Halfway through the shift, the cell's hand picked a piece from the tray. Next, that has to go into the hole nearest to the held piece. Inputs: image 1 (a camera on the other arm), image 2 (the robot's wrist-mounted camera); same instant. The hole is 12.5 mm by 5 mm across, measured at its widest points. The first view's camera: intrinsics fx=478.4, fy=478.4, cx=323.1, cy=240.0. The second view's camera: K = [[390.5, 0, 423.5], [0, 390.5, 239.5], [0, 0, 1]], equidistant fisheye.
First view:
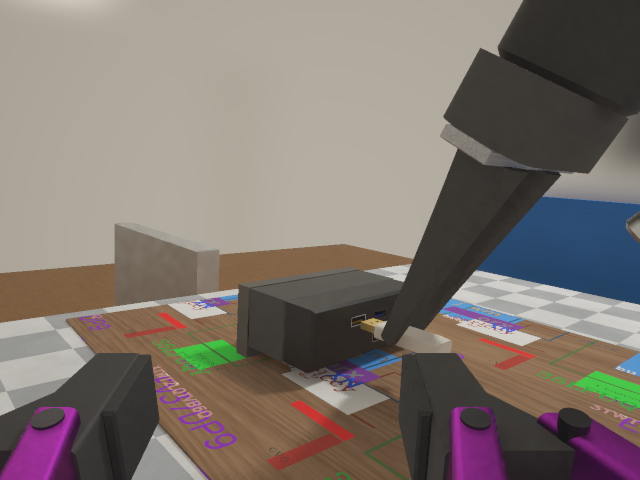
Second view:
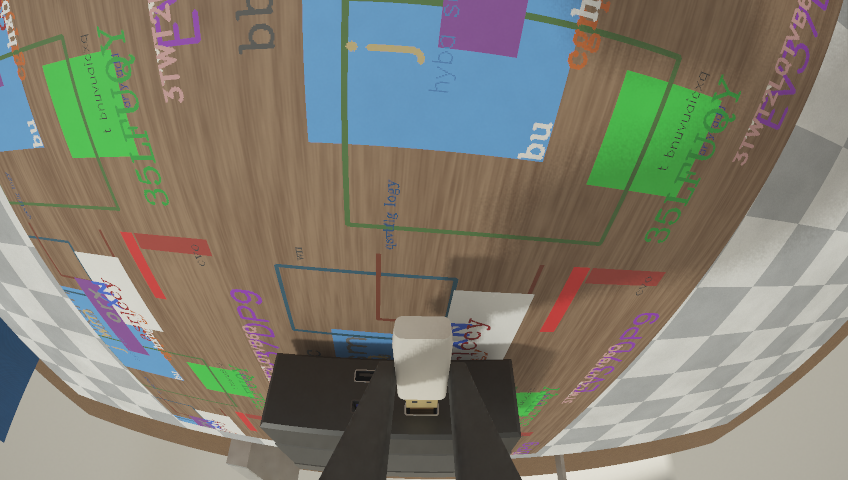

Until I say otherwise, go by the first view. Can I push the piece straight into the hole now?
Yes. It's lined up and straight, so push it straight in.

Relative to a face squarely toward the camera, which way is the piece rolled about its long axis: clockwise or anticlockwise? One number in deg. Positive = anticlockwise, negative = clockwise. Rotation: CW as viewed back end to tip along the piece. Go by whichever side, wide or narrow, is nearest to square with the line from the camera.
22
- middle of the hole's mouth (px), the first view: [358, 320]
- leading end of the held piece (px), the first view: [366, 323]
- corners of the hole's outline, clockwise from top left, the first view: [352, 318], [365, 314], [364, 322], [351, 326]
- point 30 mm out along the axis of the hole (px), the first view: [398, 334]
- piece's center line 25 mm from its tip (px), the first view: [400, 334]
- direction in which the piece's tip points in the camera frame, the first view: [-0.71, -0.14, 0.69]
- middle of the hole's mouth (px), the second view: [421, 408]
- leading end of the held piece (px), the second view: [421, 402]
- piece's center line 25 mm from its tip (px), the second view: [422, 373]
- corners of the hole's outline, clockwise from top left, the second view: [406, 403], [437, 403], [437, 414], [406, 414]
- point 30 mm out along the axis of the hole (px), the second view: [422, 375]
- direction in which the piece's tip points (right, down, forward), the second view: [-0.01, 0.73, 0.68]
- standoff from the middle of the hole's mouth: 6.7 mm
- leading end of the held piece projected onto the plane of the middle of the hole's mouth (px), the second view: [421, 408]
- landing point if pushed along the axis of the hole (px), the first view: [358, 320]

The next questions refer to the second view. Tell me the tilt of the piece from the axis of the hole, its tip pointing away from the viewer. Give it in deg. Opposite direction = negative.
0

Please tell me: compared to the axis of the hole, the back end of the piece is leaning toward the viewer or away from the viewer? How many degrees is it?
0°
